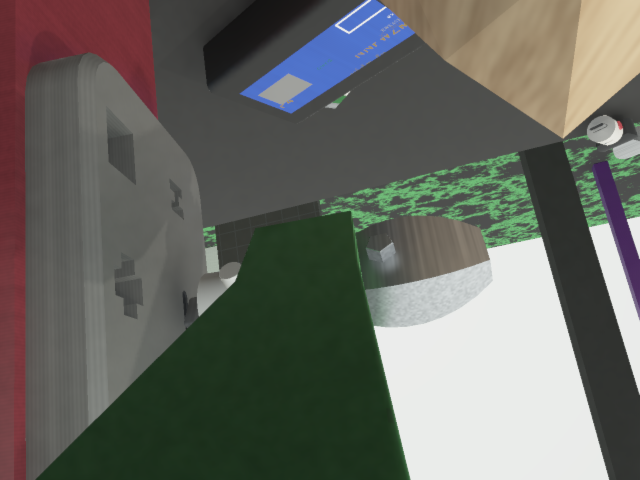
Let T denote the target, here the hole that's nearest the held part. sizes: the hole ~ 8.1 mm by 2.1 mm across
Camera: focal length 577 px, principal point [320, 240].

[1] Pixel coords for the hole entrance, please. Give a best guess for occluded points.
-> [186, 311]
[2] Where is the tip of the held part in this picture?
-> [188, 312]
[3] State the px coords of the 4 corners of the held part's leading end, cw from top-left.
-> [189, 296], [192, 301], [186, 329], [183, 324]
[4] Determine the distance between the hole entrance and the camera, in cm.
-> 11.8 cm
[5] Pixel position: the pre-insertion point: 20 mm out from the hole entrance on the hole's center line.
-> [284, 294]
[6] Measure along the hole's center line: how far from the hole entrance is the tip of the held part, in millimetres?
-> 1 mm
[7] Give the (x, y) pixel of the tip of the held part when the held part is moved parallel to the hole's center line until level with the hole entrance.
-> [183, 313]
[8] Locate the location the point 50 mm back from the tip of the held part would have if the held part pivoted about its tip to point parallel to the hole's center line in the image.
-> [443, 267]
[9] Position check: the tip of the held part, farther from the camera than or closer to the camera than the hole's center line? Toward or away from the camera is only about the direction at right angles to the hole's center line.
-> closer
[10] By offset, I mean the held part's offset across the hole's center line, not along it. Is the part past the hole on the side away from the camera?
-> No
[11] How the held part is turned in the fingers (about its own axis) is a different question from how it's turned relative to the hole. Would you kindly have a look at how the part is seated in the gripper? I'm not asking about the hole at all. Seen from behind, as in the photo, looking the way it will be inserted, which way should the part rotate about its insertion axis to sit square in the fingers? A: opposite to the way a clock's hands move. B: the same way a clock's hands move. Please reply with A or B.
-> B
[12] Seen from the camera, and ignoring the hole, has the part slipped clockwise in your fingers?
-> No
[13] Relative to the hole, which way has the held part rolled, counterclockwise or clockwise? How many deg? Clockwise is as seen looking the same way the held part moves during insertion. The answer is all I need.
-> clockwise, 33°
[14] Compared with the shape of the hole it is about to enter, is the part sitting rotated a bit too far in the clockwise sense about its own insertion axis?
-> Yes
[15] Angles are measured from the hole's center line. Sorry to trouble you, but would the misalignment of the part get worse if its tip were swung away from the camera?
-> Yes
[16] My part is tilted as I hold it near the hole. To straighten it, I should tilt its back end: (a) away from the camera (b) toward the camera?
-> a
